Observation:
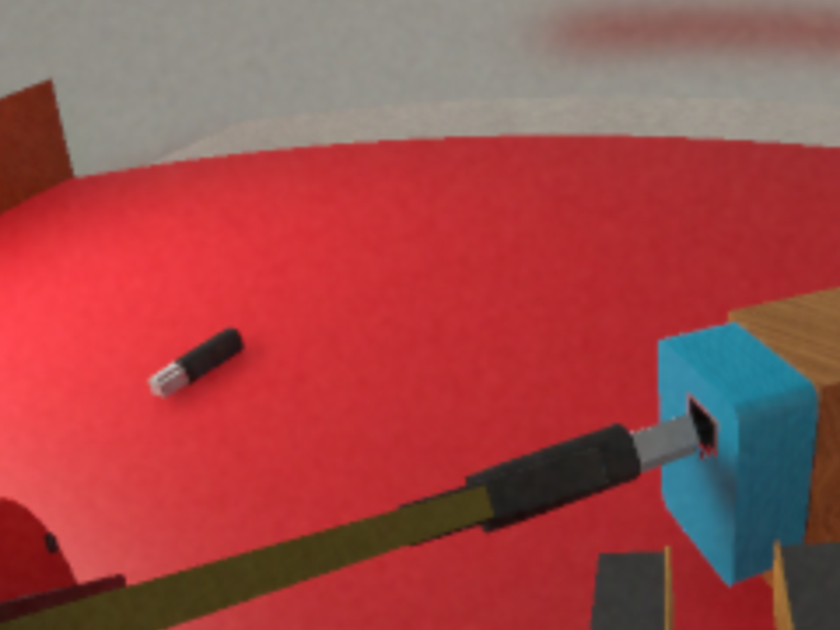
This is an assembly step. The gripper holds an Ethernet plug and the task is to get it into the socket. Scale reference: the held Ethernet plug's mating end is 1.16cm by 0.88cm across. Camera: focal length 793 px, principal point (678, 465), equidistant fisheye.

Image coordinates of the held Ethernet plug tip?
(685, 430)
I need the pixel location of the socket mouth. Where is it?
(702, 424)
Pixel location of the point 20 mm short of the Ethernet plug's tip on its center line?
(605, 458)
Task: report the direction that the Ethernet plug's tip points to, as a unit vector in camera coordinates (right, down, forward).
[0.86, -0.32, 0.40]
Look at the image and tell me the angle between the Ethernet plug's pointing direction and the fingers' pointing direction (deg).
4°
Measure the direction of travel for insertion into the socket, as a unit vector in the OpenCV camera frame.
[0.89, -0.28, 0.35]
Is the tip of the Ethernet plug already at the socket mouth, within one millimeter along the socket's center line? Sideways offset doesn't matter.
No
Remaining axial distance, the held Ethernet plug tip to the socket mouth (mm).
3.3 mm
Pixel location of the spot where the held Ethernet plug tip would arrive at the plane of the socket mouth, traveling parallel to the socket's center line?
(697, 426)
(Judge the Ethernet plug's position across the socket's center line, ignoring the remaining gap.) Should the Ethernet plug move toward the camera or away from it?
toward
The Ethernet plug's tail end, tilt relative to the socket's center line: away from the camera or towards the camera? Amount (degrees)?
Towards, 3°
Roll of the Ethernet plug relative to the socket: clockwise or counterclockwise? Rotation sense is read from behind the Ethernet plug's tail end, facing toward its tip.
Counterclockwise
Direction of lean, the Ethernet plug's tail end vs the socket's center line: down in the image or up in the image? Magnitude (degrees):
Down, 3°
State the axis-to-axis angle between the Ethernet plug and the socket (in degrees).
4°
